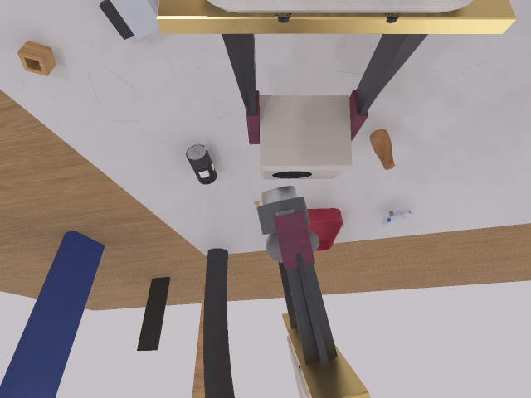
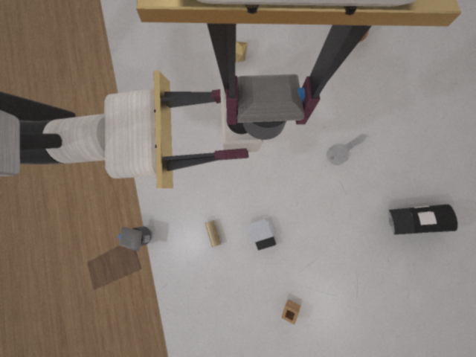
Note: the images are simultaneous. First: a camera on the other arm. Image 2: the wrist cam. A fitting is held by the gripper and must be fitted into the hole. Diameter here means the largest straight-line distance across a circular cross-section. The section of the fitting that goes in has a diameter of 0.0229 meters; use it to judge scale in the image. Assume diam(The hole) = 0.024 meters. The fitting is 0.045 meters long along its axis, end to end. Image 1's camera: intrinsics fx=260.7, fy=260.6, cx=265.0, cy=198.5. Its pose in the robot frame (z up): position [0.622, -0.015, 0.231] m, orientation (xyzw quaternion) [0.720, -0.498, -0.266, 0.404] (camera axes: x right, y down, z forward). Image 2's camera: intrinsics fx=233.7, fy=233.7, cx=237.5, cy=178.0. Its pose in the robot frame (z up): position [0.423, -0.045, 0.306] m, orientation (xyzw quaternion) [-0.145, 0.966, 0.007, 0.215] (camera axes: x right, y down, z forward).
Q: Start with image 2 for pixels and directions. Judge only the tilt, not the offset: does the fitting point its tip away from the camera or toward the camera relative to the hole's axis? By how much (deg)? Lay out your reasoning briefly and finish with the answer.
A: Tip at (262, 125)
30 mm back along its center line: (267, 103)
If it were straight, that would be at (268, 112)
The difference has a component of 8.6 px away from the camera
At about 1.49 px/mm, that's 8.6 / 1.49 = 5.8 mm
Its back end leans asin(5.8 / 30) = 11° that way, so its tip points toward the camera
=> 11° toward
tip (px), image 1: (277, 189)
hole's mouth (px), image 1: (292, 175)
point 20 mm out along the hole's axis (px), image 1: (292, 208)
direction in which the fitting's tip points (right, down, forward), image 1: [-0.22, -0.97, 0.09]
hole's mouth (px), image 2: (241, 119)
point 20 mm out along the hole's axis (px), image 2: (242, 110)
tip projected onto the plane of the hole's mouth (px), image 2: (261, 128)
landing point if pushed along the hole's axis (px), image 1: (277, 179)

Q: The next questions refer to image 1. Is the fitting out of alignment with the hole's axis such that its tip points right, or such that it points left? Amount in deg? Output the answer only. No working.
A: 12° left

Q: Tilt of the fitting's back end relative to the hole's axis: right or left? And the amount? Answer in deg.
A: 12° right
